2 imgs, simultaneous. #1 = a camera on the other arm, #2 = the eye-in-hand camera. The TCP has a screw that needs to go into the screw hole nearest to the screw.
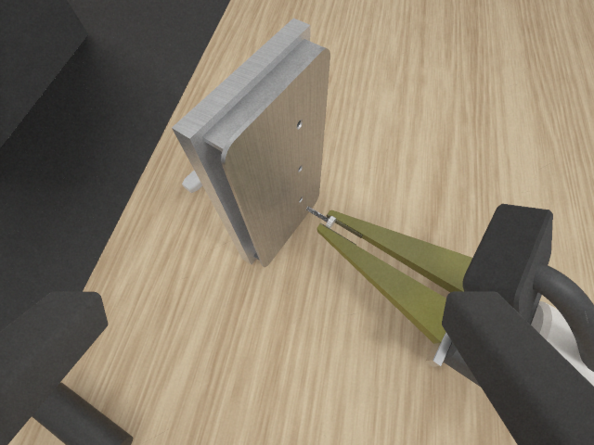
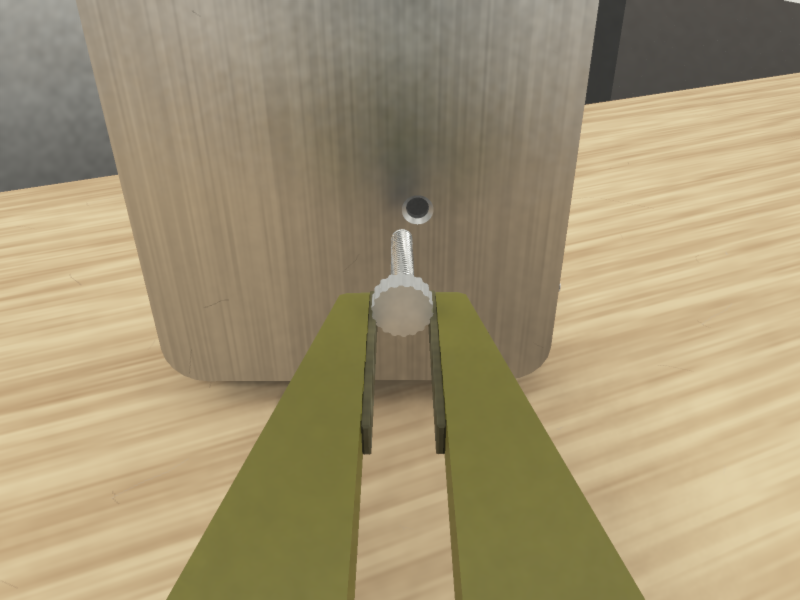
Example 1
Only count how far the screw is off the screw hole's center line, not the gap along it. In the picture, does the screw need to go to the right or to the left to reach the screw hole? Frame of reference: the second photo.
It needs to go to the right.
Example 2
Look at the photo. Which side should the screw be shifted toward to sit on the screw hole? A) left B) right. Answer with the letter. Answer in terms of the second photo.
B
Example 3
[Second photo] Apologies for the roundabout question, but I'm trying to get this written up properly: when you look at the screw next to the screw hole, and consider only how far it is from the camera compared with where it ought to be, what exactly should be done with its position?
Move it closer to the camera
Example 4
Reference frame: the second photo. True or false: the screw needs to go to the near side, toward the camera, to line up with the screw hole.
True
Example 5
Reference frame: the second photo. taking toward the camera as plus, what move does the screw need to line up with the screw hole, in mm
+1.9 mm
